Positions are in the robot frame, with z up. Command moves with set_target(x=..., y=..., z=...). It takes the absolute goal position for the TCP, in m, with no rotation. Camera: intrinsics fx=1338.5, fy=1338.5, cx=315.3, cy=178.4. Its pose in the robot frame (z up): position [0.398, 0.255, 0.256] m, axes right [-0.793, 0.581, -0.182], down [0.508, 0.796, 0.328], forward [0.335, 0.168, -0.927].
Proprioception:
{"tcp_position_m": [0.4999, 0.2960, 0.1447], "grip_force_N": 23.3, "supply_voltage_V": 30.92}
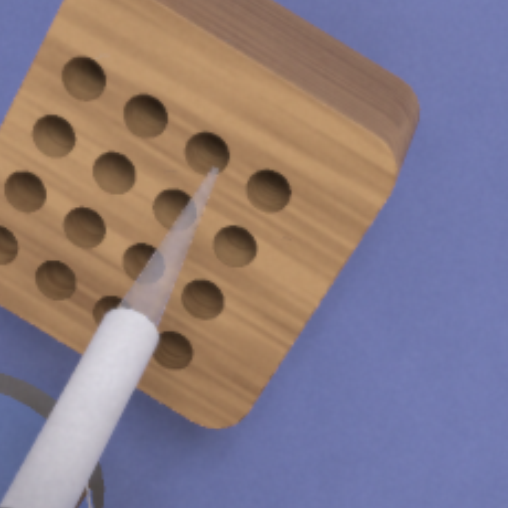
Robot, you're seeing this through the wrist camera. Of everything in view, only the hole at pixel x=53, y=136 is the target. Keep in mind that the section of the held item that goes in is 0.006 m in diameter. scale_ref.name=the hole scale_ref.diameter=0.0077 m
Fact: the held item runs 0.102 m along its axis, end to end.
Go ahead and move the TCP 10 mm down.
set_target(x=0.4999, y=0.2960, z=0.1347)
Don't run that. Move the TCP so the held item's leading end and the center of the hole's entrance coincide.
set_target(x=0.5289, y=0.2787, z=0.1238)
